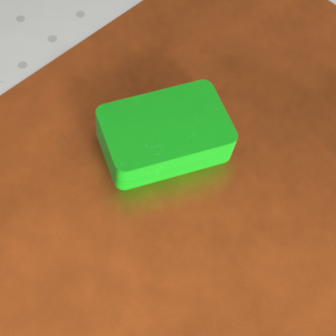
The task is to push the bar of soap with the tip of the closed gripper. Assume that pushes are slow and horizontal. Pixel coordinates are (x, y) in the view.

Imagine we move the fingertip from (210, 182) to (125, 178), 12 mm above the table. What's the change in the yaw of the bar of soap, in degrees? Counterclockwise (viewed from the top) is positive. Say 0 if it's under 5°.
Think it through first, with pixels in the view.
In the view, it goes mostly left.
The center of mass is at (164, 133).
The push's line passes below the center of mass.
Pushing left, below the center of mass, turns it clockwise.
Answer: -11
